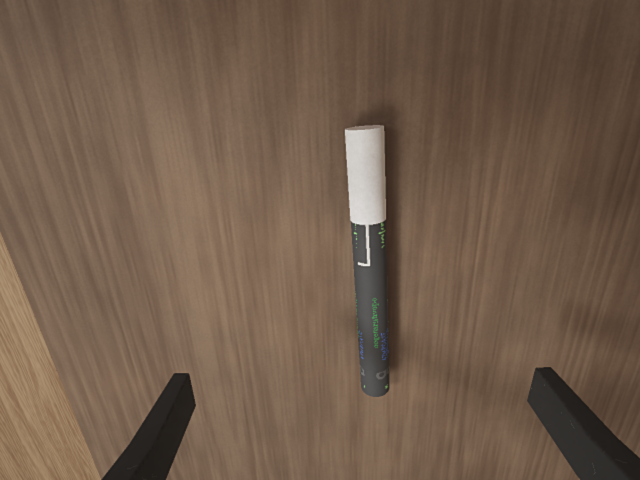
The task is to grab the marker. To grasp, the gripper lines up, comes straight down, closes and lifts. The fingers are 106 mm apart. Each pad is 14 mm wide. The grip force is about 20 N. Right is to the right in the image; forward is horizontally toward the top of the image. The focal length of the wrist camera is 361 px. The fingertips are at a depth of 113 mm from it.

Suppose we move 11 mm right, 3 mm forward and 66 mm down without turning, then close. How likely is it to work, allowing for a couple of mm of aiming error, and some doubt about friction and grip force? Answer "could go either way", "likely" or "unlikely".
could go either way

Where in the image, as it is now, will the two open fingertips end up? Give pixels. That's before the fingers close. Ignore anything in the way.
(260, 279) and (481, 275)

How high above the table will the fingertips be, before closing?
11 mm
